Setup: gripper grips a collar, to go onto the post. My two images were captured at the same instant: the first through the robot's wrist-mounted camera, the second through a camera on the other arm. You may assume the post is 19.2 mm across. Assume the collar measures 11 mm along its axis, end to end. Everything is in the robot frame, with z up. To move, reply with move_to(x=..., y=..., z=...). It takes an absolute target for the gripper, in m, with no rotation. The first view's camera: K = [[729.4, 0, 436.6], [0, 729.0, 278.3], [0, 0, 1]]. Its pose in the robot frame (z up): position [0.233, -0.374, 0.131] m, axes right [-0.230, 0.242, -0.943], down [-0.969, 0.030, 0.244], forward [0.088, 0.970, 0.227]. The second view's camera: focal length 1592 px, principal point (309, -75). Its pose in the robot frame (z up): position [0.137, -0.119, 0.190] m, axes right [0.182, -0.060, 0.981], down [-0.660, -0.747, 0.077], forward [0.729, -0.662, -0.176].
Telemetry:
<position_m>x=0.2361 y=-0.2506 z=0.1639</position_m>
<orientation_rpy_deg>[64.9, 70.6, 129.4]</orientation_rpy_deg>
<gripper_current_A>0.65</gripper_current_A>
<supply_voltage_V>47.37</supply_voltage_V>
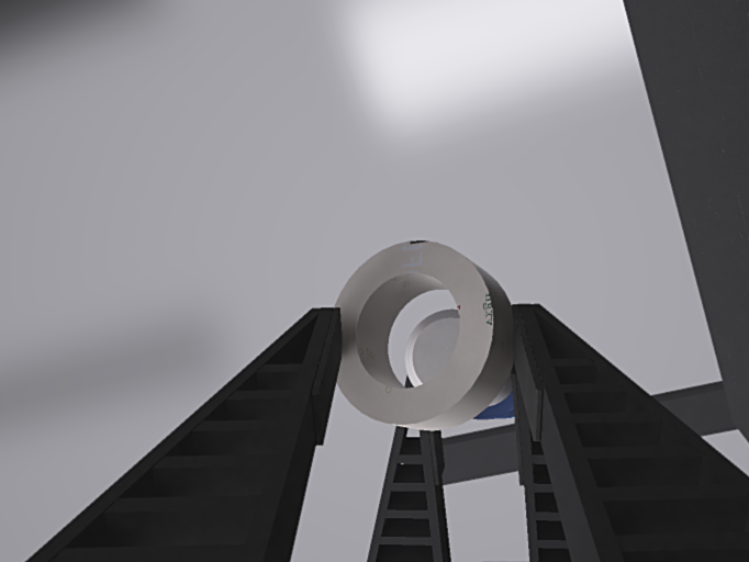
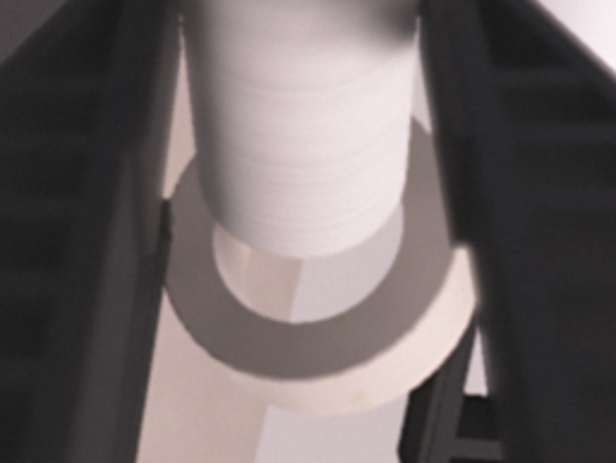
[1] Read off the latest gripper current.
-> 0.65 A

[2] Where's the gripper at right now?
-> x=0.2361 y=-0.2506 z=0.1639

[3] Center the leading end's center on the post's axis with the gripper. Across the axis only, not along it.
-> move_to(x=0.2344, y=-0.2508, z=0.1638)
